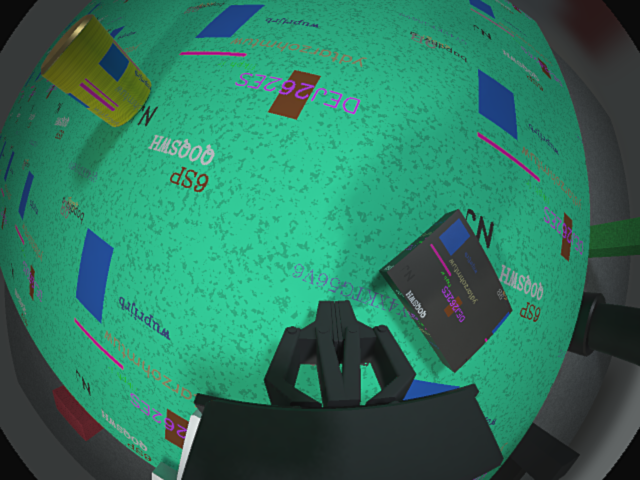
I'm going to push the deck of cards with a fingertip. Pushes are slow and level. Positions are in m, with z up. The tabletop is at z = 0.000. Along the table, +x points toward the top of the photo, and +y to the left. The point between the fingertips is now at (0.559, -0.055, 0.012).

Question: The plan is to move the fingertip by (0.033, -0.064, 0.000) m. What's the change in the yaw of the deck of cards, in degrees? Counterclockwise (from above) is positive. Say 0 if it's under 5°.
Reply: -32

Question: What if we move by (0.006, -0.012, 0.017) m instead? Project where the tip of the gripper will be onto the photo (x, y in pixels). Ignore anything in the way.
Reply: (358, 310)
